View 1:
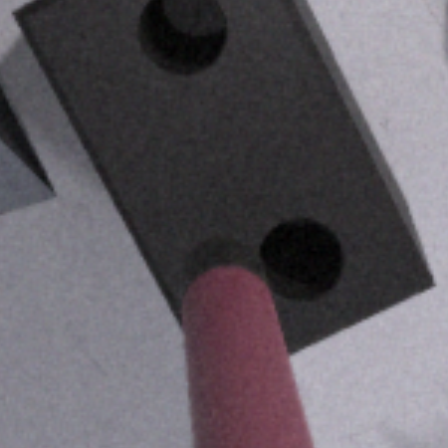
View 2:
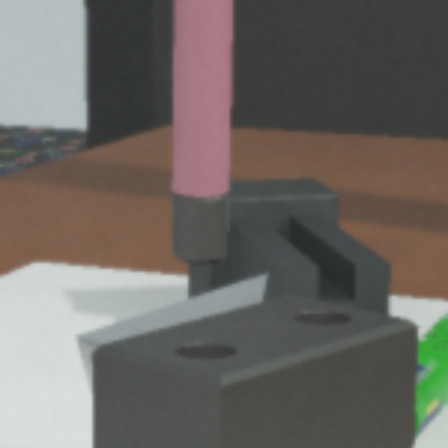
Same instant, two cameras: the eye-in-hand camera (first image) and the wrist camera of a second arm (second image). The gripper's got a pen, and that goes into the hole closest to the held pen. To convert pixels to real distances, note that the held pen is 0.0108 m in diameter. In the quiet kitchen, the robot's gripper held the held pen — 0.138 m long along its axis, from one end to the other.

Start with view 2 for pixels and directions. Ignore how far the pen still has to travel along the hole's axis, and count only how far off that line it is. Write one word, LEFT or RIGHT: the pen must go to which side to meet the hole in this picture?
RIGHT
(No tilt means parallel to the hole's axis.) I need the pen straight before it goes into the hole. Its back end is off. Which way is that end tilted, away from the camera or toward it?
Toward the camera.
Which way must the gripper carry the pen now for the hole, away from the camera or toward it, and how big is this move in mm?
Toward the camera, 10.2 mm.
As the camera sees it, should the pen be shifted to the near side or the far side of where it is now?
the near side
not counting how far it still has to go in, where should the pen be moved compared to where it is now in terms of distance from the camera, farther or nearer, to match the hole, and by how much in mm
nearer, 10.2 mm
